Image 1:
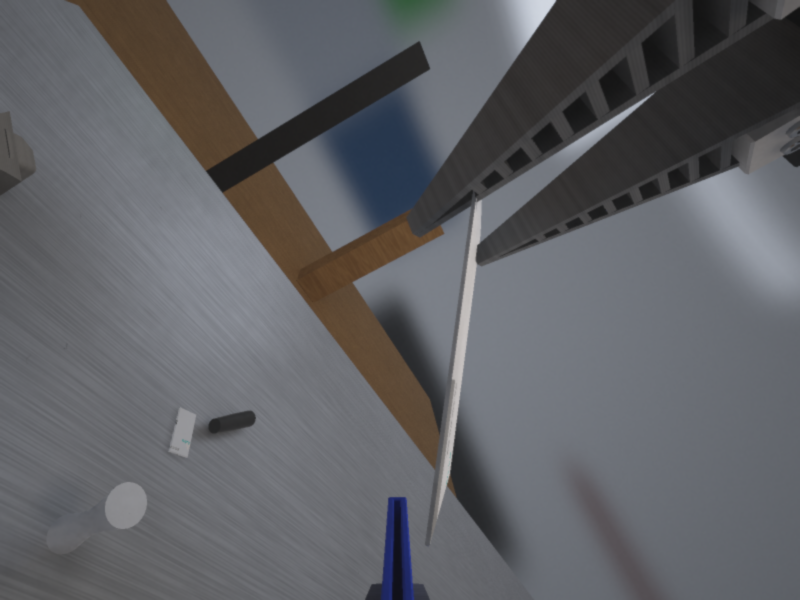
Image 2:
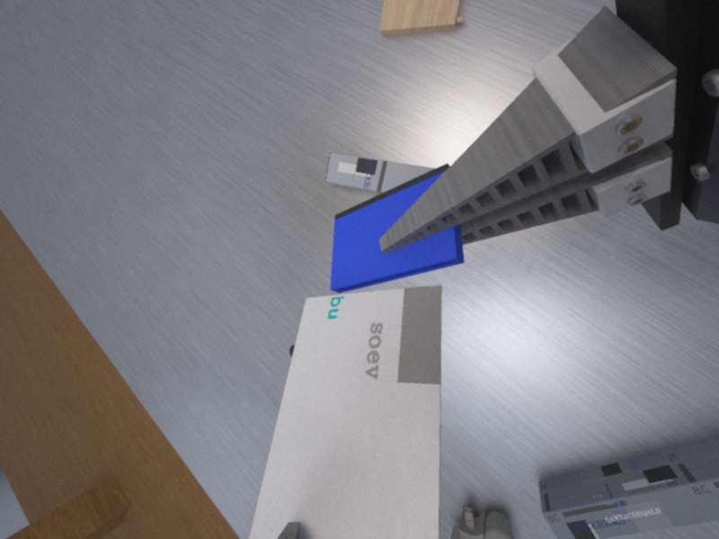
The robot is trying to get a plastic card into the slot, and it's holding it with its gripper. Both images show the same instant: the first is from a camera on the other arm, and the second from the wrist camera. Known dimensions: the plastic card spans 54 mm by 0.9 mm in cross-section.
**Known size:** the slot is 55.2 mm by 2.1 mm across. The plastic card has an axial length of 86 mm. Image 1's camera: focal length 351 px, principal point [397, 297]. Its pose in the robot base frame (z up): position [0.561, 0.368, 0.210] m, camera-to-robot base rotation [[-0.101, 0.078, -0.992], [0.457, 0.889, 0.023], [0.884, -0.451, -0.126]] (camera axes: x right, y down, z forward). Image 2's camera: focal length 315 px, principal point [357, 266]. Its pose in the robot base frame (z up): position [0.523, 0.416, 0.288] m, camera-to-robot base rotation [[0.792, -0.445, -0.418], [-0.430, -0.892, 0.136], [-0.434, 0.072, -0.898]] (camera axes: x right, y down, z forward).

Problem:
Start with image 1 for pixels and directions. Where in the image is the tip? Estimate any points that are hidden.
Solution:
[440, 500]
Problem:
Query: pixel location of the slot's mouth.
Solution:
[397, 538]
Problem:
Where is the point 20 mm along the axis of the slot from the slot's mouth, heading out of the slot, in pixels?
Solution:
[397, 452]
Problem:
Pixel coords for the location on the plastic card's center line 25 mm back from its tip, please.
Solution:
[453, 401]
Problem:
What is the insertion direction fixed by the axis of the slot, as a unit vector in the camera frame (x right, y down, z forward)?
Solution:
[0.00, 0.98, -0.21]
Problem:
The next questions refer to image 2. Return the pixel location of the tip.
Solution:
[366, 292]
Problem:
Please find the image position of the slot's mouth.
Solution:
[388, 278]
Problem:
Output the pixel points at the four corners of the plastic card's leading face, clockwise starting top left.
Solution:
[309, 297], [436, 284], [437, 285], [310, 298]
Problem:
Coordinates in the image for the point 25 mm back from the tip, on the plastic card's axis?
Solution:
[357, 362]
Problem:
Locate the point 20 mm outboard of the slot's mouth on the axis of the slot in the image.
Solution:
[388, 329]
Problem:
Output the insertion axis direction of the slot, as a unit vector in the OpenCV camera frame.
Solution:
[0.03, -0.93, 0.37]
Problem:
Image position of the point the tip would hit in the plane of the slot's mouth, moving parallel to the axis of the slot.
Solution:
[367, 271]
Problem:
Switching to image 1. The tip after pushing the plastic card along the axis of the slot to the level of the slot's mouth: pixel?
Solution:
[441, 535]
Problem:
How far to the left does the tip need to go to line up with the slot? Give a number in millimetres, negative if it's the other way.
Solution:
11
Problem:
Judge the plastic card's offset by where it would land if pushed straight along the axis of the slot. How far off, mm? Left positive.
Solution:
-11 mm
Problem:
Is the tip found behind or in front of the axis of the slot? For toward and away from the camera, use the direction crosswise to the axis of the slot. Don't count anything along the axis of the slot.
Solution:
Behind
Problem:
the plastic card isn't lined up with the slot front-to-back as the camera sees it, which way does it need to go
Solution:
forward, toward the camera
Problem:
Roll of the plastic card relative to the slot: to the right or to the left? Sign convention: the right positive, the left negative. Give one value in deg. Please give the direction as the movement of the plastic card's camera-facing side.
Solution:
-12
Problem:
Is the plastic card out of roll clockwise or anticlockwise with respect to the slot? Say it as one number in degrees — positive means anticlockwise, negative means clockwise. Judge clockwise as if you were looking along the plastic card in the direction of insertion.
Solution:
-12
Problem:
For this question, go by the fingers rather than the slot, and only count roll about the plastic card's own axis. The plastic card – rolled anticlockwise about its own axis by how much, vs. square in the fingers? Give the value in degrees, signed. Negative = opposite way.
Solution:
28
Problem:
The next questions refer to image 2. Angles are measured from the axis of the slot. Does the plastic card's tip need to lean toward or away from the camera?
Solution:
It needs to lean toward the camera.
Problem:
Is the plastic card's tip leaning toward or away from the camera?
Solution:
It's leaning away from the camera.
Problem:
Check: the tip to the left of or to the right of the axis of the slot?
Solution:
Left
